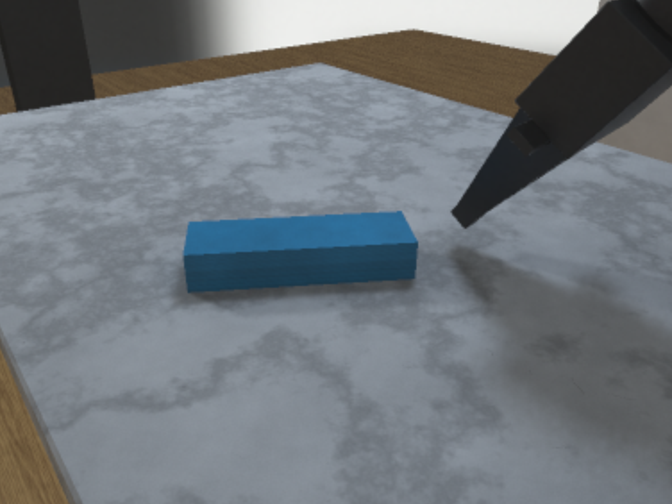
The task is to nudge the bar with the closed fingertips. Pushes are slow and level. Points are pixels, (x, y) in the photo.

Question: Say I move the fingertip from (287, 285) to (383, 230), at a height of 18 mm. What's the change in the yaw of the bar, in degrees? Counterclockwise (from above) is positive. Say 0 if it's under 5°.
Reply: 23
